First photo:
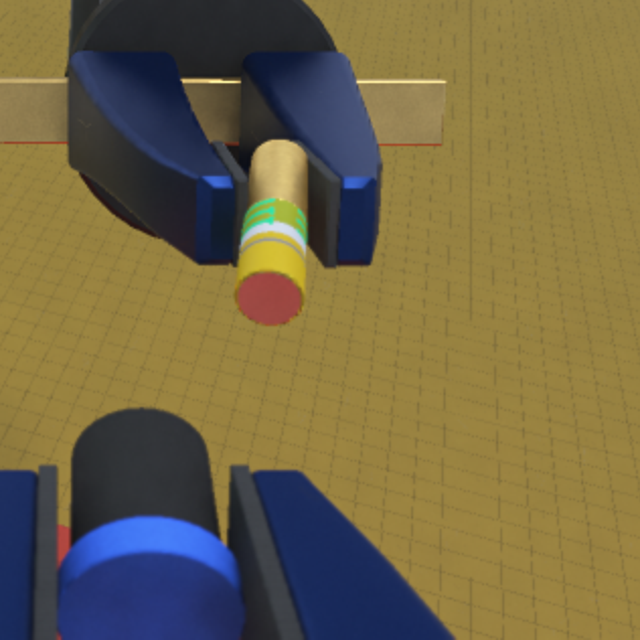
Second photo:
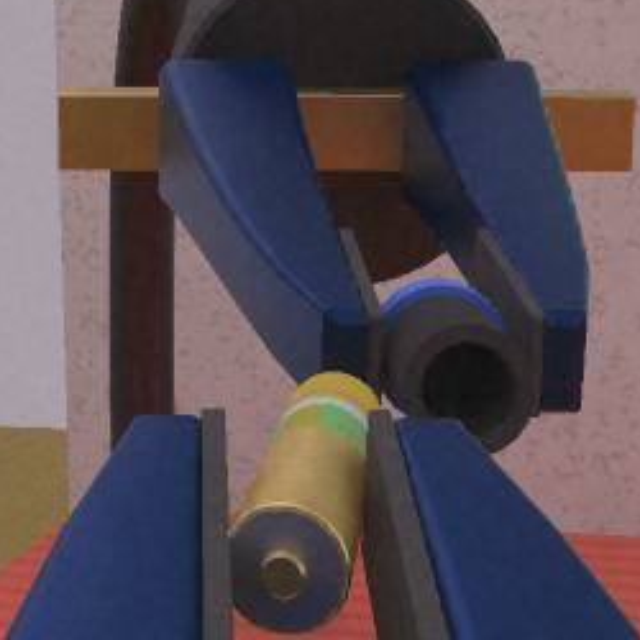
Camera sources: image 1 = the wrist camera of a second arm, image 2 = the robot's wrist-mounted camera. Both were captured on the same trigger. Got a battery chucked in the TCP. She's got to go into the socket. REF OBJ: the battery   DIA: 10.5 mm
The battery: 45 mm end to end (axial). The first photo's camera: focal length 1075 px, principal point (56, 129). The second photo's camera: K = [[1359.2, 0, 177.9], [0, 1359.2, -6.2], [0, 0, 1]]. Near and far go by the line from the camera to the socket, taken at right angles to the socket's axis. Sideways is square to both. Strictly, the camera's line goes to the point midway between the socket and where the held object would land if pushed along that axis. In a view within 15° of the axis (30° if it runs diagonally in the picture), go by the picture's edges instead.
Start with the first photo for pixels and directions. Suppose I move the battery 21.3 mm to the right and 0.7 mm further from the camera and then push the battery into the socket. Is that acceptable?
No. That move goes the wrong way. Swing the battery's tail end 11° to the left, pivoting on its tip. Move the battery 21.3 mm to the left and 0.7 mm further from the camera. Then slide it straight in.
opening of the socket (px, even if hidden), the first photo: (139, 461)
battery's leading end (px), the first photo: (269, 299)
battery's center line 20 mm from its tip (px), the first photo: (274, 230)
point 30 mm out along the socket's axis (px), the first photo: (130, 321)
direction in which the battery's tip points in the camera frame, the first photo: [-0.22, 0.44, -0.87]
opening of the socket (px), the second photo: (469, 390)
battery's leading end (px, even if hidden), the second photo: (335, 419)
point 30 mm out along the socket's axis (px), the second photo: (525, 464)
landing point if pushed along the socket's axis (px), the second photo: (311, 353)
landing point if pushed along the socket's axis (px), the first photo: (306, 435)
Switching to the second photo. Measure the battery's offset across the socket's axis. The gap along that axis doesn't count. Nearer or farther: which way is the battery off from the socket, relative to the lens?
Nearer
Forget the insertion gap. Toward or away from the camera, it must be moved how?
Away from the camera
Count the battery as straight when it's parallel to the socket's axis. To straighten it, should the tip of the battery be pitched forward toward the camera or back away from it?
The tip should be pitched forward toward the camera.
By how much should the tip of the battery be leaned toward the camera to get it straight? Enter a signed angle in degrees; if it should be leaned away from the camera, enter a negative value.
6°
